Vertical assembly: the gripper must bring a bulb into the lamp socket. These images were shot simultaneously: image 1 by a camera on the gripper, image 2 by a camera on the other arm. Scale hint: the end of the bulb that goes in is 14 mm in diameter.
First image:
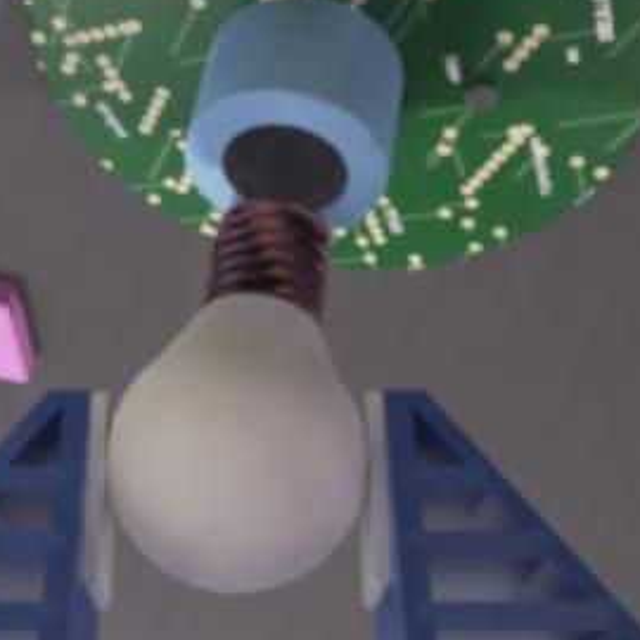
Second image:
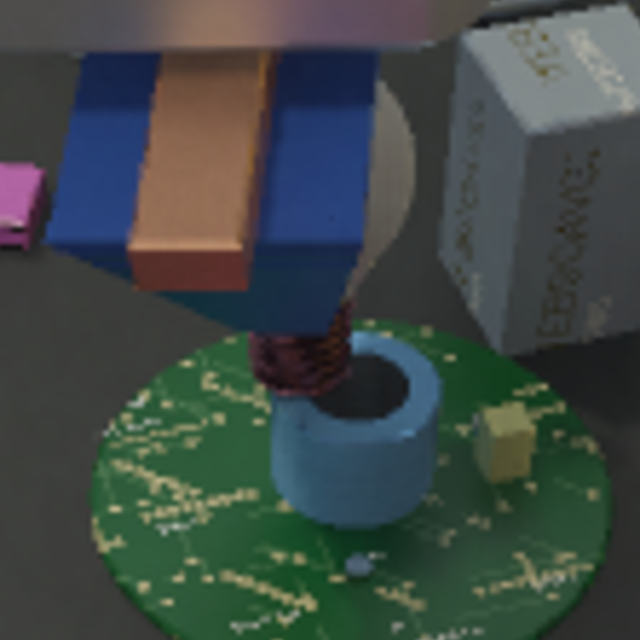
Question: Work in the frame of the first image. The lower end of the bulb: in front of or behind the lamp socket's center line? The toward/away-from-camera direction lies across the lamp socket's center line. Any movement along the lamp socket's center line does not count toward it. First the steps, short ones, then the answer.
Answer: The first image: leading end at (274, 232), lamp socket at (284, 171)
The second image: leading end at (299, 365), lamp socket at (357, 385)
Let g be the gap along the axis, d the offset away from the first image's camera, and s the offset to the right in the first image
s ≈ 0.4 mm
In the first image it looks 7.1 mm out along the axis: 0.75 g + 0.66 d = 7.1
In the second image it looks -7.9 mm across the axis (right is positive): -0.99 d - 0.14 s = -7.9
Solving: g = 2.5 mm, d = 7.9 mm
Answer: behind
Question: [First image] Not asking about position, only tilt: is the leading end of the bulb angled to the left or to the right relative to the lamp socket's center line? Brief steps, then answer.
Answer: Leading end at (274, 232)
30 mm back along its center line: (237, 457)
If it were straight, that would be at (227, 455)
The difference has a component of 10.8 px to the right
At about 9.5 px/mm, that's 10.8 / 9.5 = 1.1 mm
Its tail end leans asin(1.1 / 30) = 2° that way, so its leading end points to the left
Answer: left
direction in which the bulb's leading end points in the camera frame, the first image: [0.15, -0.88, 0.45]
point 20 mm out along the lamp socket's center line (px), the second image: (363, 261)
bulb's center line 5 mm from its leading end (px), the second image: (299, 336)
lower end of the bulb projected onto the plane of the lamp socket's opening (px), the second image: (298, 379)
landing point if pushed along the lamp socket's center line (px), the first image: (277, 217)
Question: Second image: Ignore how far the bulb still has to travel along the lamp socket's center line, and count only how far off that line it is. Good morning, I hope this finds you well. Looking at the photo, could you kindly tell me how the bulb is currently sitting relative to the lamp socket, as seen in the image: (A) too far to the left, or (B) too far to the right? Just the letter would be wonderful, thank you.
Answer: A
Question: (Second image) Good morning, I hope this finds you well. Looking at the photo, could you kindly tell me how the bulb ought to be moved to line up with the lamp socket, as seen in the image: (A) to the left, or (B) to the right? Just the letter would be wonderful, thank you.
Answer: B
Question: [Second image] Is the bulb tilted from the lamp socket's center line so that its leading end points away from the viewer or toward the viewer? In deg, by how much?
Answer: 2° away
